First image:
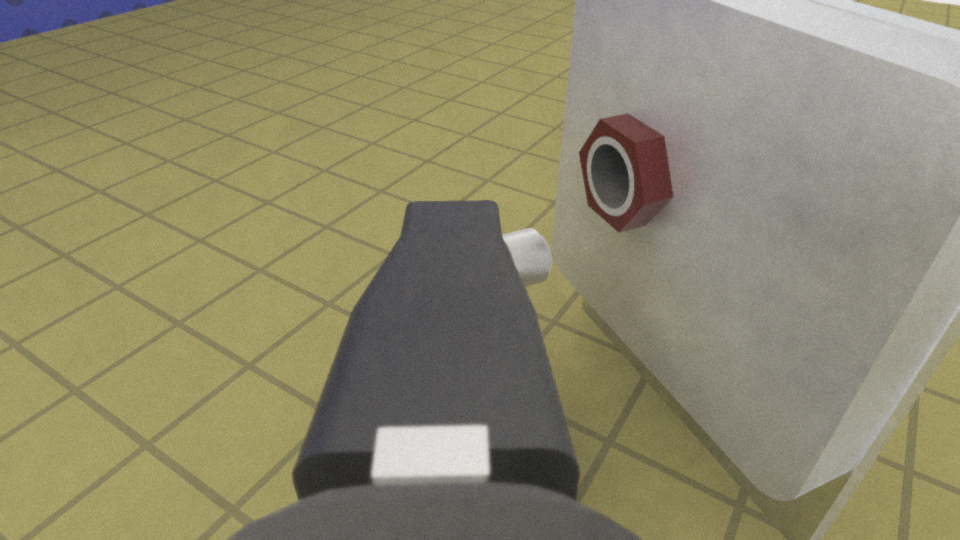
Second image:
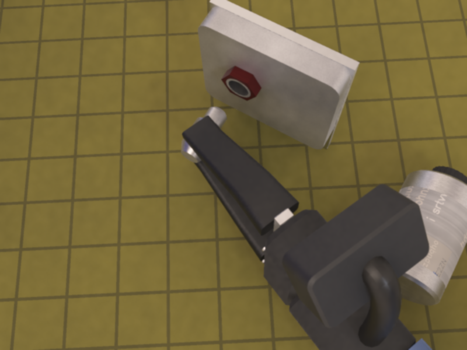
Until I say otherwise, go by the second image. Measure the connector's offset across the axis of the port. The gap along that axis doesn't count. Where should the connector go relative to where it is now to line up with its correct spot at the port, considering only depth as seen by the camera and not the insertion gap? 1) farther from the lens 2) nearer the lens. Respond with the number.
2

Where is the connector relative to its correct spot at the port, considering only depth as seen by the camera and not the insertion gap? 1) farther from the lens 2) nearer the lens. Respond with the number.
1

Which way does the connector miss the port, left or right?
left

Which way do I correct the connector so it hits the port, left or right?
right
